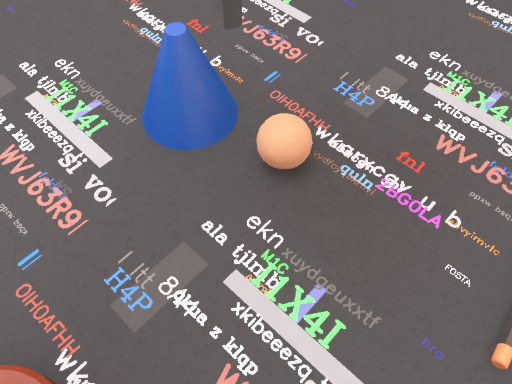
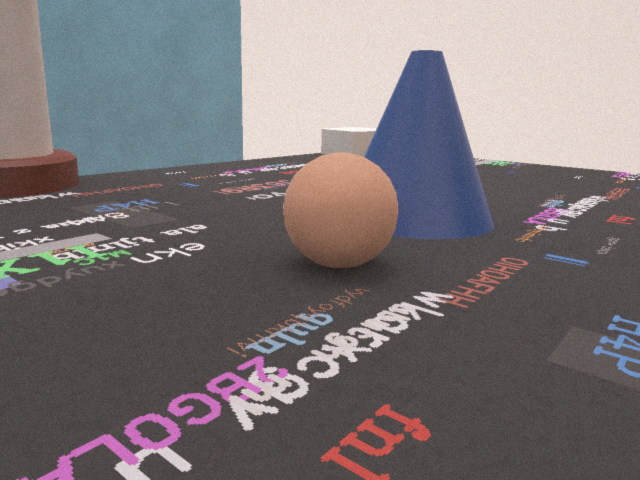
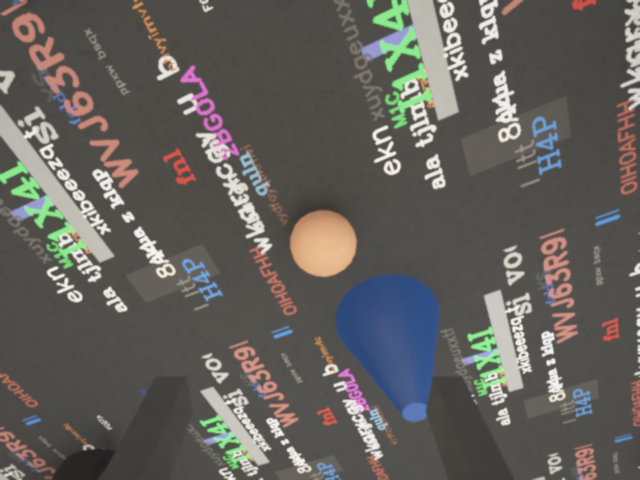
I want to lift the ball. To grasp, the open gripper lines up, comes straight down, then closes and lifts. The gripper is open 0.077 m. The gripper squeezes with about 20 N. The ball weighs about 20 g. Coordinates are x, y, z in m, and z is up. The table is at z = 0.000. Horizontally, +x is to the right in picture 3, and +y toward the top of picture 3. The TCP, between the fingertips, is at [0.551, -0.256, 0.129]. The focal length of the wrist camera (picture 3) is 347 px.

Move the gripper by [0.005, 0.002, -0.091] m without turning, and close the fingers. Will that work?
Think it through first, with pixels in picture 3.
Open fingertips: [251, 257] and [388, 258]
Their height above the table: 0.038 m
Way in: clear.
The fingers overlap it by 0.002 m from their tips.
They meet a corner or a slope.
That's too steep for friction to hold.
Answer: No.

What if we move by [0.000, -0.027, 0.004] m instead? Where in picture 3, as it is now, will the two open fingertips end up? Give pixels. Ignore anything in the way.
[199, 457] and [421, 456]

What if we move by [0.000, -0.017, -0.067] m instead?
[237, 310] and [385, 311]
